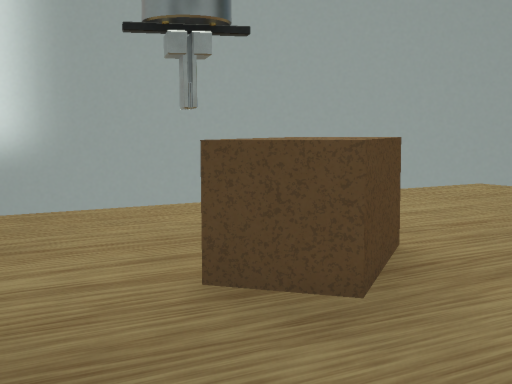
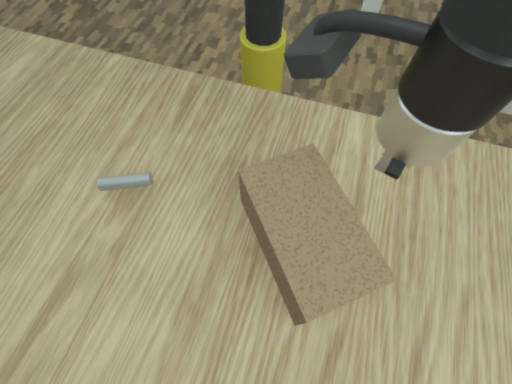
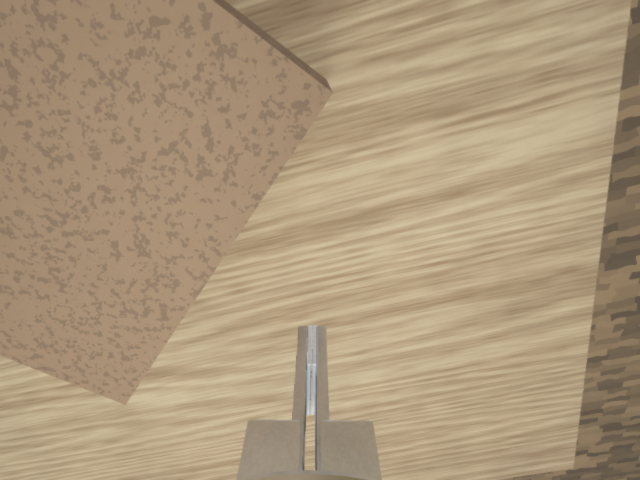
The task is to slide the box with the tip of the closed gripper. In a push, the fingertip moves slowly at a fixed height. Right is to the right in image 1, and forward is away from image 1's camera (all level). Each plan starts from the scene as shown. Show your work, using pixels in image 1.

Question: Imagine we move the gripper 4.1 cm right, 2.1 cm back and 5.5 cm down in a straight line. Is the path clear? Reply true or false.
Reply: Path of the gripper's tip: (188, 108) to (243, 184)
Height above the table: 11.2 cm to 5.7 cm
After 5.4 cm, a finger hits the box at (238, 164).
Answer: false

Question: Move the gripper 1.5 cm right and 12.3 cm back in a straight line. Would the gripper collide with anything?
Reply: Path of the gripper's tip: (188, 108) to (190, 99)
Height above the table: 11.2 cm to 11.2 cm
Nothing is in the way.
Answer: No.

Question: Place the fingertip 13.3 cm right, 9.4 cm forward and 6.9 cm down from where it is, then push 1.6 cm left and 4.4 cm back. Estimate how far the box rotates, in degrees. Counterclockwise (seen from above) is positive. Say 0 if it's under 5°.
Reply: Center of mass: (315, 200)
Path: (347, 188) to (336, 193)
The line of the push goes through the center of mass.
That leaves almost no lever to turn it.
Answer: 0
